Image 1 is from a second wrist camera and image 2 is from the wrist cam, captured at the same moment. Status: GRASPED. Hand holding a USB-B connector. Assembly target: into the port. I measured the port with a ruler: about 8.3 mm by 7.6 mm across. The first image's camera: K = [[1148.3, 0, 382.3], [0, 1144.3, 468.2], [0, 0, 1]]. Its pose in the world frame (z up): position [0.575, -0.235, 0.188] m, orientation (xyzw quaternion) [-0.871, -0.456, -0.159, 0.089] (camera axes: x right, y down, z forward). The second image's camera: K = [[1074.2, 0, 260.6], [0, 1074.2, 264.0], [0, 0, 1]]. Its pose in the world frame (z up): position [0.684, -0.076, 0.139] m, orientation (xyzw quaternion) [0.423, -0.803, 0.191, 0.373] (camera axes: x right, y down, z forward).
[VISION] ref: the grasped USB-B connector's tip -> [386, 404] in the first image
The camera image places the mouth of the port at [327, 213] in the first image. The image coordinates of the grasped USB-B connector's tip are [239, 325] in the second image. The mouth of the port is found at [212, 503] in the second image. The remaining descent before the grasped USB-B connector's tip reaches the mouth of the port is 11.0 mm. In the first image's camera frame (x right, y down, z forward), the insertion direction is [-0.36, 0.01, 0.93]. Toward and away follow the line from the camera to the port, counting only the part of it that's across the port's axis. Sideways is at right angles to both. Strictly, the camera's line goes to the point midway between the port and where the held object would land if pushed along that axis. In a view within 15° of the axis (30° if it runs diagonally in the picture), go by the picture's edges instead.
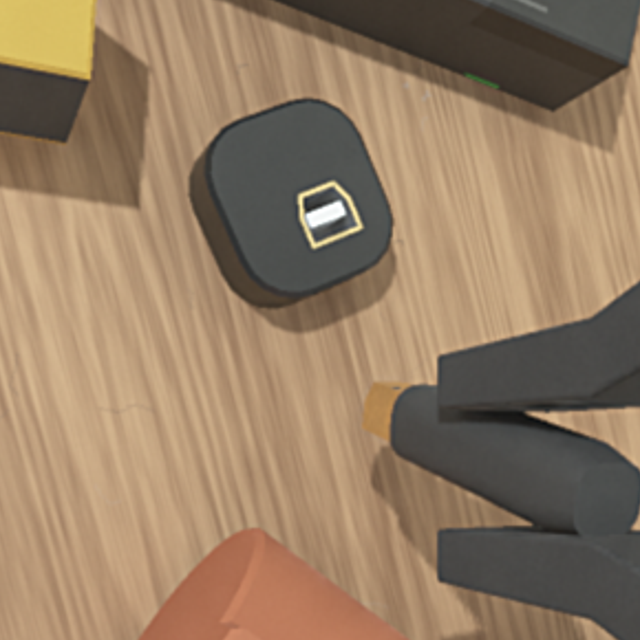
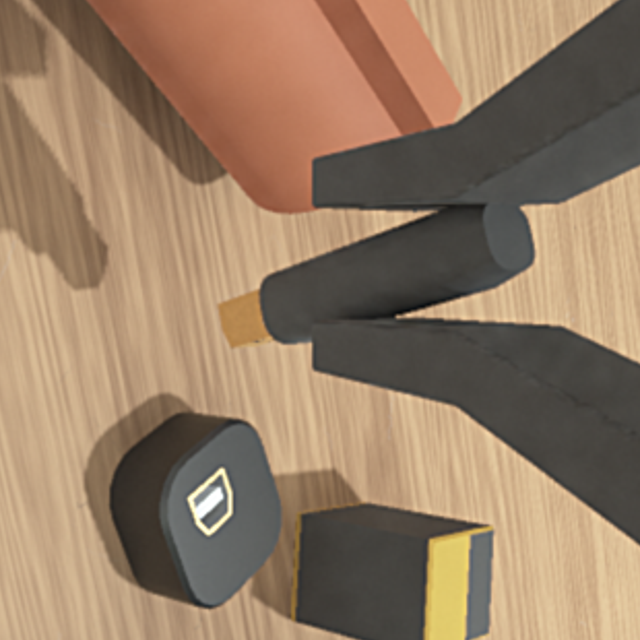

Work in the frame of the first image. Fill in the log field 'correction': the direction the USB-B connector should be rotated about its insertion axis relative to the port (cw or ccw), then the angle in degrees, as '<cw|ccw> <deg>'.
ccw 25

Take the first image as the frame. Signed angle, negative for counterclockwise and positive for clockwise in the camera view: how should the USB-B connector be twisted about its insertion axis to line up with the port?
-25°

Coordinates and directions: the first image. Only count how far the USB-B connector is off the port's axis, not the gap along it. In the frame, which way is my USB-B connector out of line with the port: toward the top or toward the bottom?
bottom

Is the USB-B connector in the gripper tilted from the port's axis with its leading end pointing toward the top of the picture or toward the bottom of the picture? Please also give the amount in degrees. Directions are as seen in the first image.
up, 17°

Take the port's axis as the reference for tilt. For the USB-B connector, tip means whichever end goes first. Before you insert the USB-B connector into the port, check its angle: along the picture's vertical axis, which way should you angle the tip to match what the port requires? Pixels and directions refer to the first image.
Down

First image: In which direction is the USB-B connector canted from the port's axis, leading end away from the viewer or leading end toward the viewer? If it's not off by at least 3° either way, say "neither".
neither
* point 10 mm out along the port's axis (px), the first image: [348, 199]
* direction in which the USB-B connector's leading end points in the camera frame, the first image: [-0.47, -0.25, 0.85]
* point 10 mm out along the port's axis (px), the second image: [257, 513]
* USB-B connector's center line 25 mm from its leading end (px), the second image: [348, 289]
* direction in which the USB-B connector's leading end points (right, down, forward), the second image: [-0.64, 0.25, 0.72]
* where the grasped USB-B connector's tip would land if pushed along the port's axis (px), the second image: [190, 322]
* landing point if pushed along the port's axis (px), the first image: [362, 409]

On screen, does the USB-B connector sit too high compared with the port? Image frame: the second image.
Yes

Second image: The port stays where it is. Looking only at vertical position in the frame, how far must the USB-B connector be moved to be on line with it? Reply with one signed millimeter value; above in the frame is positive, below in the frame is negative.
-30 mm

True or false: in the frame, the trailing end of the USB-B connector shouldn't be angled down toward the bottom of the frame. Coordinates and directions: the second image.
False

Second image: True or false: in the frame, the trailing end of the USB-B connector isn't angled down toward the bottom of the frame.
True
